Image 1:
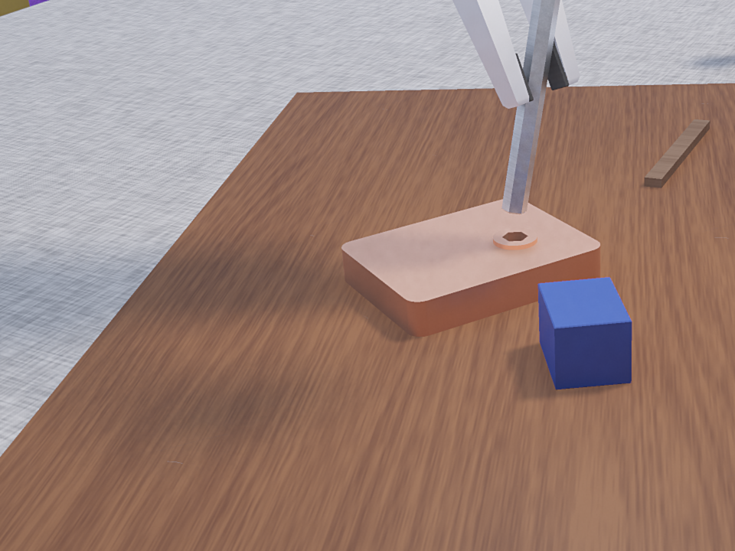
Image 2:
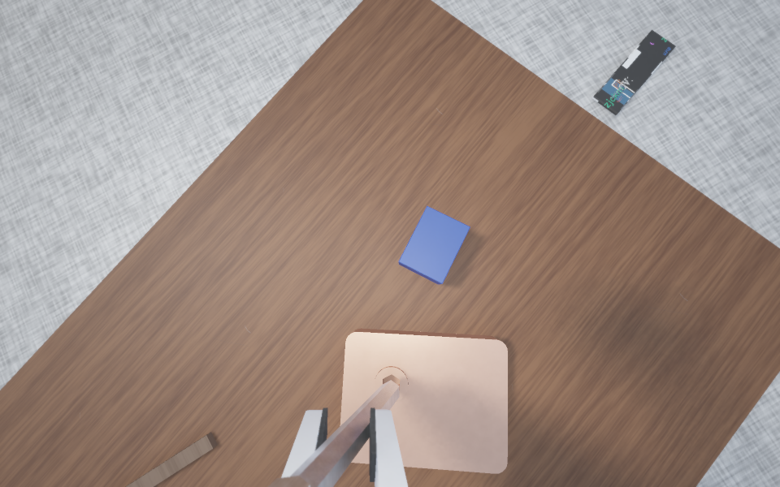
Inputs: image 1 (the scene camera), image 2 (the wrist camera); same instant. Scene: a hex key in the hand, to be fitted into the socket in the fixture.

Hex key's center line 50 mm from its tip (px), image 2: [346, 441]
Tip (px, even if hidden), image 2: [391, 390]
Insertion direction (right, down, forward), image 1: [0.08, 0.90, 0.42]
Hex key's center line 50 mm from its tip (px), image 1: [535, 69]
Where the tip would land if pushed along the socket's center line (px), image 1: [514, 237]
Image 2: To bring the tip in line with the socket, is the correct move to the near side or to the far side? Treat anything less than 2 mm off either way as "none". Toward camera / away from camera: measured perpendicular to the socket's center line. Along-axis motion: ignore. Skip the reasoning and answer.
none
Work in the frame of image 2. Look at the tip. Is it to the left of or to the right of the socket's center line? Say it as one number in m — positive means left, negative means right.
-0.0003
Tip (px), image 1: [513, 211]
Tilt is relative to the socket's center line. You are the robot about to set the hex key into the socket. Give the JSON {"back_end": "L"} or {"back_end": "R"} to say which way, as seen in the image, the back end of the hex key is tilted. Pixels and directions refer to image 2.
{"back_end": "L"}
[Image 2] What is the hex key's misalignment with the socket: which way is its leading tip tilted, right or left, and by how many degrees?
Right, 12.3 degrees
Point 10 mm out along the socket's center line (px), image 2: [390, 391]
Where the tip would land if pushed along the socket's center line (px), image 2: [392, 383]
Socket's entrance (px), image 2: [391, 384]
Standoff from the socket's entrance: 0.0100 m
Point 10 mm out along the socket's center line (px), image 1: [514, 210]
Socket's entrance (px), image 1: [515, 236]
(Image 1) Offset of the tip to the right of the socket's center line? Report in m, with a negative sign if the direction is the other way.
-0.0001
